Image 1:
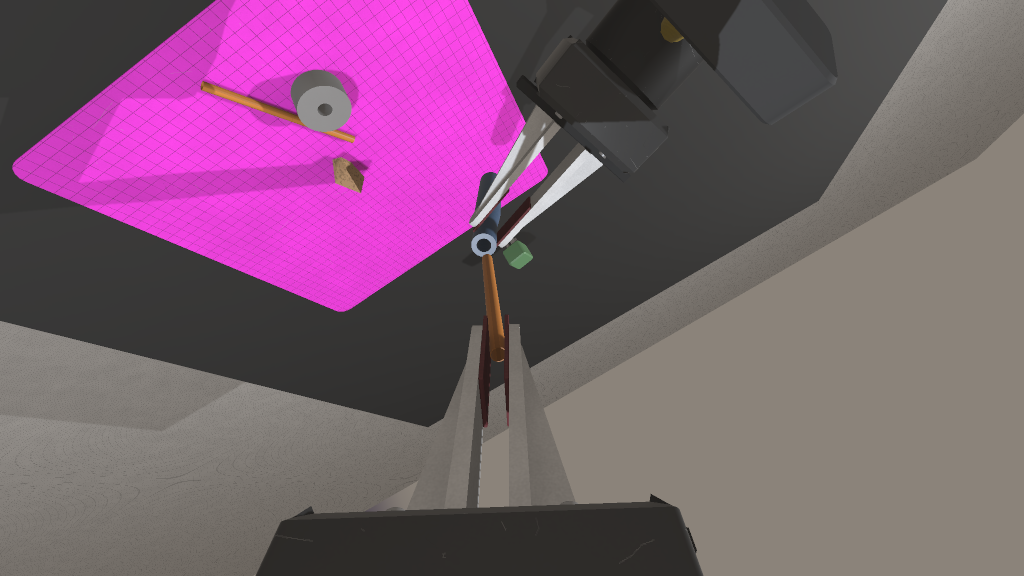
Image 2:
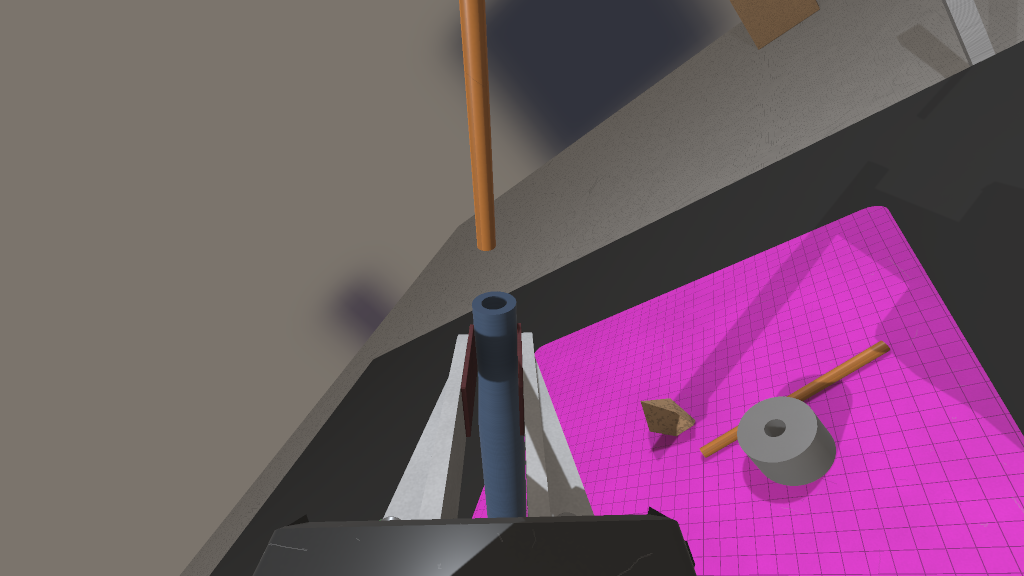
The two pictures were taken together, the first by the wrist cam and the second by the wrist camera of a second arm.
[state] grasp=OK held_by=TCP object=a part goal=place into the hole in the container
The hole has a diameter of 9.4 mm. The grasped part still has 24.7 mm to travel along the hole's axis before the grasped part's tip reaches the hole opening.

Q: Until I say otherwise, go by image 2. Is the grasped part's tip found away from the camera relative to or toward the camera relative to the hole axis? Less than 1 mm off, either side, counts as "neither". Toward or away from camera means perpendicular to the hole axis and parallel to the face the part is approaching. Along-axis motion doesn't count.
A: Toward

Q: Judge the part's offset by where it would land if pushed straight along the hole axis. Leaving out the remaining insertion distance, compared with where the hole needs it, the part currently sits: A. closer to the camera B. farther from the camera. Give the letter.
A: A

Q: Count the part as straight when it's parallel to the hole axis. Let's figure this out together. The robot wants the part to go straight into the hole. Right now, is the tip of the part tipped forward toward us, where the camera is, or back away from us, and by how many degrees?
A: Back away from us, 8 degrees.

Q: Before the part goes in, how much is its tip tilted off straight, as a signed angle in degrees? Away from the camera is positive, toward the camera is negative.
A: +8°

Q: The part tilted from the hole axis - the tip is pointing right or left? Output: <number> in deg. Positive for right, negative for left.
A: 0

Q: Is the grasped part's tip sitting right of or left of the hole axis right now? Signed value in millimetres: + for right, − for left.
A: -1.4

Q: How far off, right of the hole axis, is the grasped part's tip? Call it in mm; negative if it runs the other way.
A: -1.4

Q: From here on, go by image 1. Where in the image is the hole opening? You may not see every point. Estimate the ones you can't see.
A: [483, 245]

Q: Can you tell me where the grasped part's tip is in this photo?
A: [487, 258]

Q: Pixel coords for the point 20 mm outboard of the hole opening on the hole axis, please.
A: [482, 258]

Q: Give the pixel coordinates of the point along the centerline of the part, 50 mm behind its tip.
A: [490, 290]

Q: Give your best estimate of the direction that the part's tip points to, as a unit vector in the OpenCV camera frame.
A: [-0.09, -0.37, 0.92]

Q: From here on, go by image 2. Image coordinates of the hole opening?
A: [494, 302]

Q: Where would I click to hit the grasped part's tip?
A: [486, 245]

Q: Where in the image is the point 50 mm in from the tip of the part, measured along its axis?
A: [477, 88]

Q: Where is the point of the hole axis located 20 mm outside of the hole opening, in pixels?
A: [491, 253]

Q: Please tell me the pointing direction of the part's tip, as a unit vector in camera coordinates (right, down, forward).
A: [0.02, 0.78, 0.62]

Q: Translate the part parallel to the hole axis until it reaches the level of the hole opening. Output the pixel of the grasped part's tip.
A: [490, 307]

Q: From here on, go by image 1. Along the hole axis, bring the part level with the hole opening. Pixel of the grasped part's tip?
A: [488, 242]
